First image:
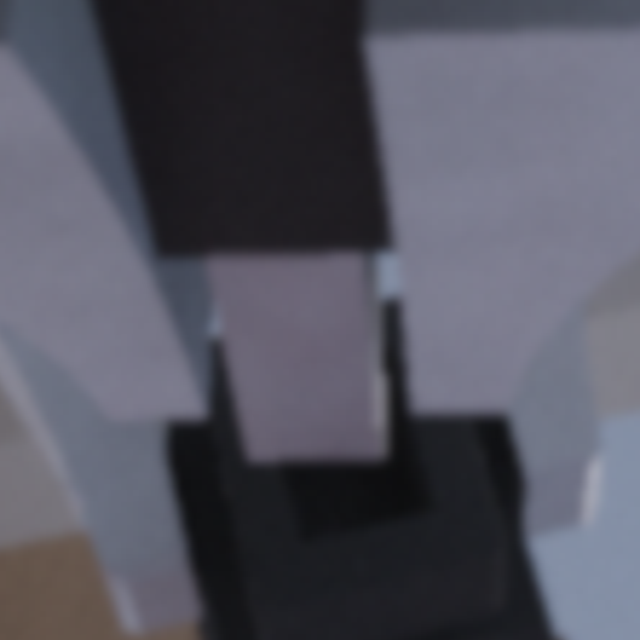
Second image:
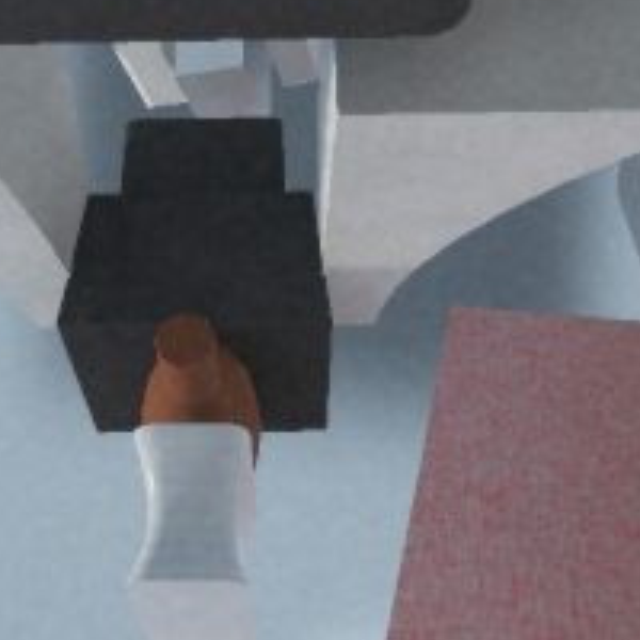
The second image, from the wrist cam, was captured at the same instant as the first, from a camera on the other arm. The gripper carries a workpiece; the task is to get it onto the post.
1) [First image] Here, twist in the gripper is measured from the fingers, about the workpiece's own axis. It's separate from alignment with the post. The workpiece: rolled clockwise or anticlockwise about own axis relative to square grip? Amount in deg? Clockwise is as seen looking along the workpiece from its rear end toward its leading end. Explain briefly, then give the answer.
Across its leading end, its midline runs from x=221, y=472 to x=469, y=413
Square in the fingers, that would run from x=221, y=472 to x=469, y=413
So it's rolled about 0°
So: 0 degrees

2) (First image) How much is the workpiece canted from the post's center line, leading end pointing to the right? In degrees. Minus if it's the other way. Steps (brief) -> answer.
Leading end at x=346, y=442
30 mm back along its center line: x=361, y=593
If it were straight, that would be at x=366, y=595
The difference has a component of 4.0 px to the left
At about 11.38 px/mm, that's 4.0 / 11.38 = 0.4 mm
Its rear end leans asin(0.4 / 30) = 1° that way, so its leading end points to the right
So: 1

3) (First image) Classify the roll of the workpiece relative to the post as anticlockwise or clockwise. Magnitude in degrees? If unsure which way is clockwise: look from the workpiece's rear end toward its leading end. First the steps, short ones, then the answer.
Across its leading end, its midline runs from x=221, y=472 to x=469, y=413
Matched to the post, that would run from x=218, y=444 to x=473, y=440
So it's rolled about 14° clockwise
So: clockwise, 14 degrees
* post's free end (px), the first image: x=316, y=375
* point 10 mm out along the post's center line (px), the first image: x=326, y=437
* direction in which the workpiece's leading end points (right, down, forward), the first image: [-0.01, -0.51, -0.86]
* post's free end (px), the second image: x=223, y=101
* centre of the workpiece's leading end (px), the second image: x=209, y=171
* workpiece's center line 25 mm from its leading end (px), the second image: x=204, y=344
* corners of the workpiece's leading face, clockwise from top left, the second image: x=124, y=117, x=283, y=115, x=285, y=218, x=145, y=220
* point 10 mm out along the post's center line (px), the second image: x=221, y=163
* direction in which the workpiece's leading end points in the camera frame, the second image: [0.00, -0.86, 0.51]
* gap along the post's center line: 11.2 mm
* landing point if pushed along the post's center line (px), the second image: x=212, y=102
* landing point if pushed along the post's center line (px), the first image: x=337, y=373
